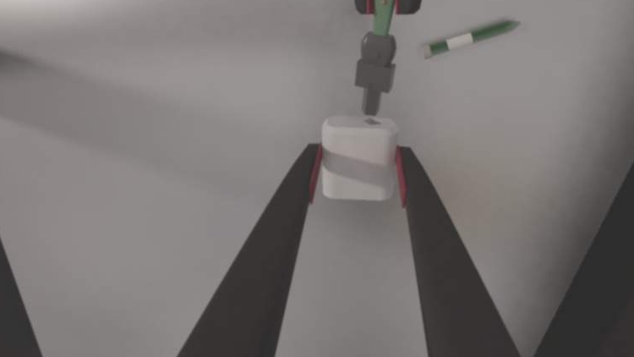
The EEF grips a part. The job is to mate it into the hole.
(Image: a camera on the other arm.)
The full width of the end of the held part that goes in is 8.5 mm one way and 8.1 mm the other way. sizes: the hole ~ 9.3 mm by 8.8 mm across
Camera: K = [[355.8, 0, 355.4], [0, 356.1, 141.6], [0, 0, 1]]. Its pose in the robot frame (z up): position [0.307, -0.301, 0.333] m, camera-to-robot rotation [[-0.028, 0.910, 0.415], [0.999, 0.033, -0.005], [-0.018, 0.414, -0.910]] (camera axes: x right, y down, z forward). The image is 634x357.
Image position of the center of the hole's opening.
(373, 121)
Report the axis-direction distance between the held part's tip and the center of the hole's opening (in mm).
4 mm
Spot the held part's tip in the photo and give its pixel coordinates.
(370, 112)
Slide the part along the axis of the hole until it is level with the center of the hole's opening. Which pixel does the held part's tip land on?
(369, 120)
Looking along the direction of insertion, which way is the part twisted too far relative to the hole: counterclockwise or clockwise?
clockwise
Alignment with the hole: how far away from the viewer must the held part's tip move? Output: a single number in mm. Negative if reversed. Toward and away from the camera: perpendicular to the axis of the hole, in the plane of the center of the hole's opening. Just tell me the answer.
-1
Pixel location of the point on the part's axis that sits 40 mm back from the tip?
(381, 25)
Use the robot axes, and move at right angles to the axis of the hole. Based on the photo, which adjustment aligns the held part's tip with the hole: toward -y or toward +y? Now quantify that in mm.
+y, 2 mm
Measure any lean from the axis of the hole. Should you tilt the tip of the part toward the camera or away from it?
toward
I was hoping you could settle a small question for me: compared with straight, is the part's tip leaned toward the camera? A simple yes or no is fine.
No
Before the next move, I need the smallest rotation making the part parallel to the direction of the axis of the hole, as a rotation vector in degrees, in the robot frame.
[0, -6, 4]
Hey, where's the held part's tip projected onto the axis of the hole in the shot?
(374, 113)
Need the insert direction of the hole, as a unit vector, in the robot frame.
[1.00, 0.00, -0.01]
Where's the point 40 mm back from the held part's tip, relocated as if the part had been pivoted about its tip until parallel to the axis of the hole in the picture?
(374, 23)
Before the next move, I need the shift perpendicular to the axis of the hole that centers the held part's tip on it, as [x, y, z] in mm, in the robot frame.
[0.0, 1.8, 1.1]
